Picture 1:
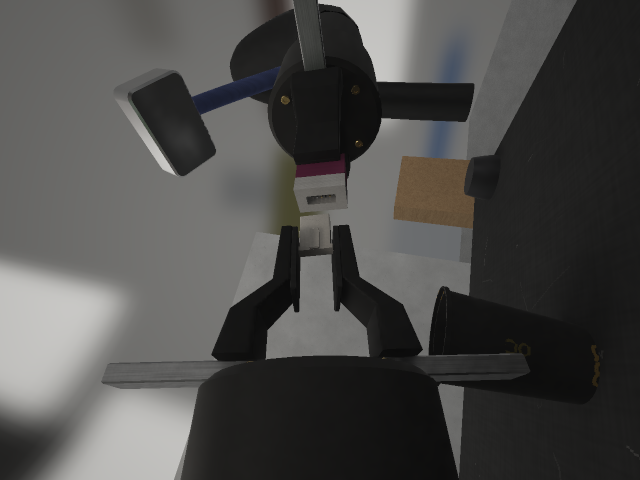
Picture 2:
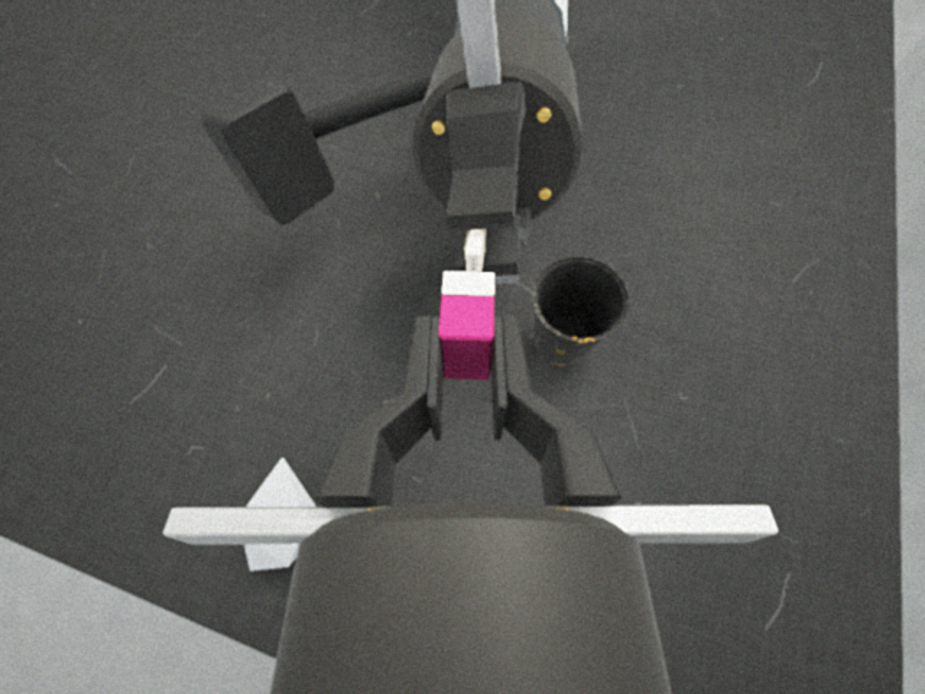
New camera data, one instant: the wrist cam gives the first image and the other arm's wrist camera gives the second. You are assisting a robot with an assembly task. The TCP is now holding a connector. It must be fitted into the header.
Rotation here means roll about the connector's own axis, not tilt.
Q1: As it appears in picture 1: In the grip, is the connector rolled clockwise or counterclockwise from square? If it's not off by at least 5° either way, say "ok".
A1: Counterclockwise
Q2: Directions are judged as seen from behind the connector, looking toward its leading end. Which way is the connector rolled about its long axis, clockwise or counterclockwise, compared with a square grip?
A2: Counterclockwise
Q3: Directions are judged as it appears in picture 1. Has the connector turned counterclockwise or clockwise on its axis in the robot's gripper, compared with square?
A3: Counterclockwise
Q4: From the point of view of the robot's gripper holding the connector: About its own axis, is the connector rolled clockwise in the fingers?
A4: No
